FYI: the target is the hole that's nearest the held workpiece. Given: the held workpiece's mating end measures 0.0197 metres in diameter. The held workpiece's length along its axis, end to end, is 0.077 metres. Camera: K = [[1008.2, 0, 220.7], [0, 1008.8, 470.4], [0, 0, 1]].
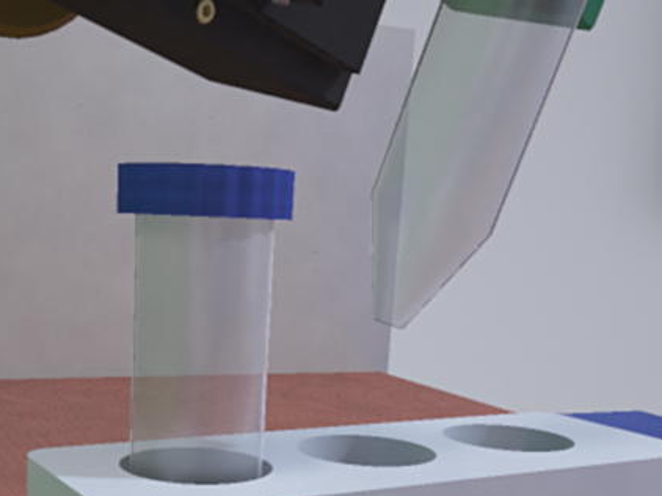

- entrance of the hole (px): (365, 449)
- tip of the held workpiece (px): (387, 324)
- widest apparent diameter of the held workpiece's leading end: 31 px
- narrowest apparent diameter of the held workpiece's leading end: 2 px
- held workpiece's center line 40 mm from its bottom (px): (486, 67)
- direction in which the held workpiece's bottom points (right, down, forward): [-0.33, 0.91, 0.24]
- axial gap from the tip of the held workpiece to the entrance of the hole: 20.7 mm
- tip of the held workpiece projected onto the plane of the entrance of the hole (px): (377, 452)
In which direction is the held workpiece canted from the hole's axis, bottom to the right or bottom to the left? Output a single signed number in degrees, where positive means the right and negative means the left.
-17
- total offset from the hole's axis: 2.3 mm
